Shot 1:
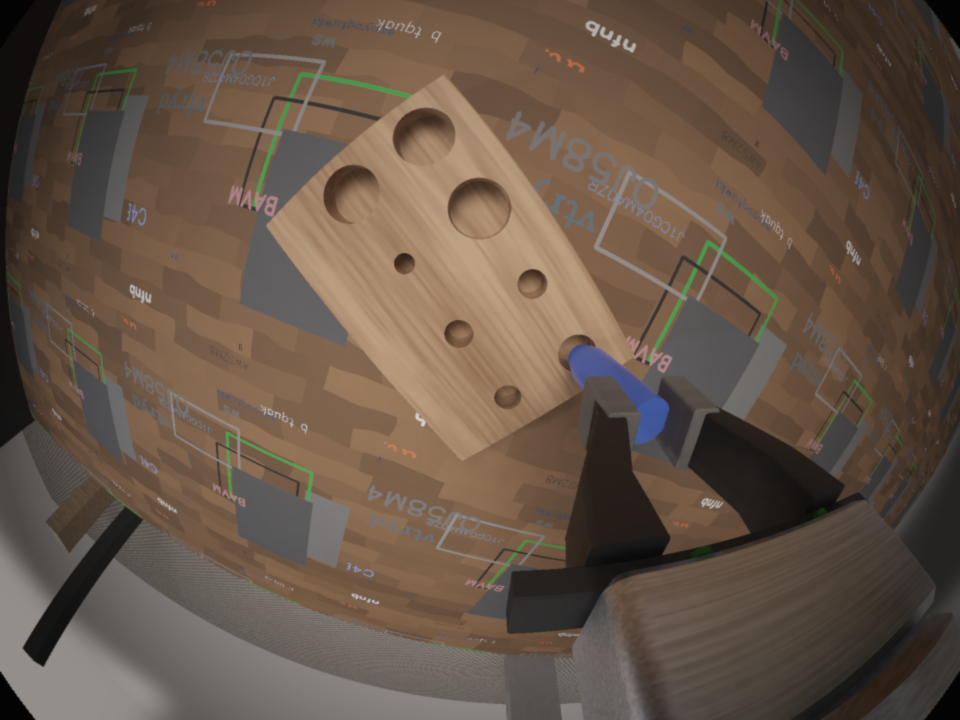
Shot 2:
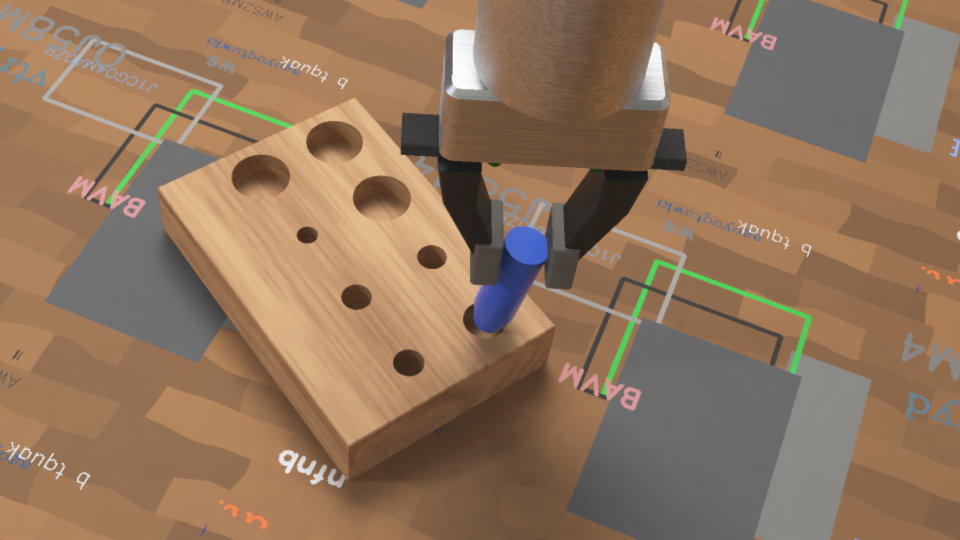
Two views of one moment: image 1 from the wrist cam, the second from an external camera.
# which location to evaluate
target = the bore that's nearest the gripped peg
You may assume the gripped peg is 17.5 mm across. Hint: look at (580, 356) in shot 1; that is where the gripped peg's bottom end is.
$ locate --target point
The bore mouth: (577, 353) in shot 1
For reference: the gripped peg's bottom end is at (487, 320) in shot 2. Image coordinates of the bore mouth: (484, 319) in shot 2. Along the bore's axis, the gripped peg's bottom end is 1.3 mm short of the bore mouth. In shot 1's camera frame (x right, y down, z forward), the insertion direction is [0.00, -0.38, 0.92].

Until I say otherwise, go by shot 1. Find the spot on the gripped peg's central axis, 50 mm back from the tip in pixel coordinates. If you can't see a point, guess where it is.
(641, 415)
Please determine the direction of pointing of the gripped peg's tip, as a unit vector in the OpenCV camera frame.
[-0.19, -0.40, 0.90]
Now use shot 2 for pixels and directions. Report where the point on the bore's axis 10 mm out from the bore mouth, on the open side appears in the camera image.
(487, 305)
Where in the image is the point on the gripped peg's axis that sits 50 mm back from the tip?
(524, 251)
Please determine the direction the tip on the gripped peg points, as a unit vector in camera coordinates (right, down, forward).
[-0.27, 0.55, 0.79]
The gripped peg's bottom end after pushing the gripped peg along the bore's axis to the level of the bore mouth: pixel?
(487, 322)
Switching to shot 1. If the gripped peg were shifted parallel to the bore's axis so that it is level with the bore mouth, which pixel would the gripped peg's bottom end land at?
(579, 355)
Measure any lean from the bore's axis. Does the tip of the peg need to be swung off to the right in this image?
Yes.
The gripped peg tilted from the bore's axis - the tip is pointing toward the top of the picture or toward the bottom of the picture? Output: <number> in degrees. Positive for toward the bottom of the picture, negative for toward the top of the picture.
-1
